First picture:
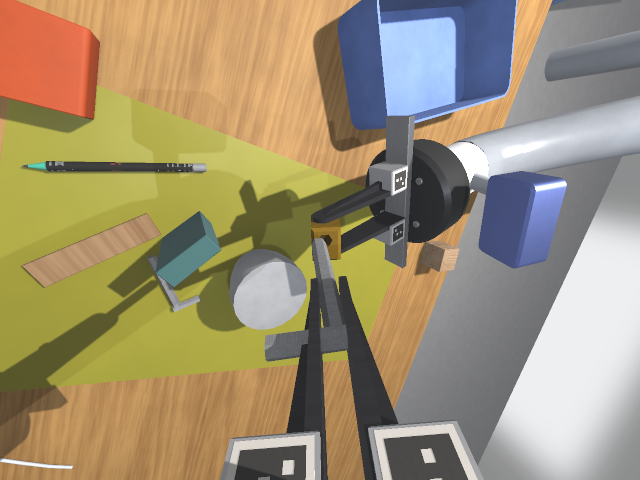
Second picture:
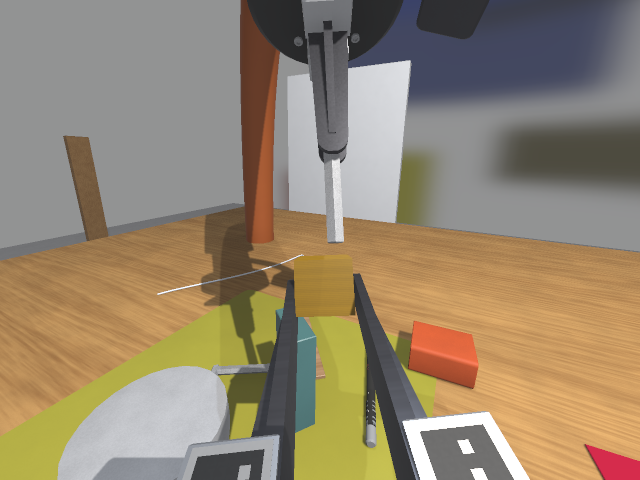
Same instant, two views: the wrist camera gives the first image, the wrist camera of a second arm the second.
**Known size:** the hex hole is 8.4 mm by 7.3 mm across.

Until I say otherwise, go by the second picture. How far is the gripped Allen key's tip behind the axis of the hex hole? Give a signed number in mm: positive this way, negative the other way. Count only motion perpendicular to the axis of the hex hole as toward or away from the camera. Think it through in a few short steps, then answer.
The second picture: leading end at [335, 243], hex hole at [332, 256]
The first picture: leading end at [318, 243], hex hole at [325, 240]
Let g be the gap along the axis, d the offset away from the second picture's camera, and s the offset to the right in the second picture
s ≈ 1.5 mm
In the second picture it looks 5.6 mm out along the axis: 1.0 g - 0.08 d = 5.6
In the first picture it looks -3.7 mm across the axis (right is positive): -1.0 d + 0.04 s = -3.7
Solving: g = 5.9 mm, d = 3.8 mm
Final answer: +3.8
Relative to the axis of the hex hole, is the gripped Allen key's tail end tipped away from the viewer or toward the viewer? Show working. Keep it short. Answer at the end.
Leading end at [335, 243]
30 mm back along its center line: [332, 174]
If it were straight, that would be at [332, 176]
The difference has a component of 1.9 px toward the viewer
At about 0.88 px/mm, that's 1.9 / 0.88 = 2.2 mm
Its tail end leans asin(2.2 / 30) = 4° that way, so its leading end points away from the viewer
Final answer: toward
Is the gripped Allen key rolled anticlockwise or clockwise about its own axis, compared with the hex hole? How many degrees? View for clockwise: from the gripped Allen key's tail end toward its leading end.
anticlockwise, 2°
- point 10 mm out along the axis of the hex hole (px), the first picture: [326, 249]
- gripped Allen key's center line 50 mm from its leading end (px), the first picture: [331, 307]
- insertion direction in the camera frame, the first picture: [-0.04, -0.41, 0.91]
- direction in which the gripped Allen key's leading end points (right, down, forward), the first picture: [-0.11, -0.41, 0.91]
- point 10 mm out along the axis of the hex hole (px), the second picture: [331, 232]
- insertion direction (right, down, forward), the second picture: [0.04, 0.98, -0.20]
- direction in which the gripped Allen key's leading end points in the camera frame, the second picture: [0.04, 0.99, -0.12]
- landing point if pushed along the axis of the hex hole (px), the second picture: [336, 257]
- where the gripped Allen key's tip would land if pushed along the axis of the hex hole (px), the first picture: [318, 238]
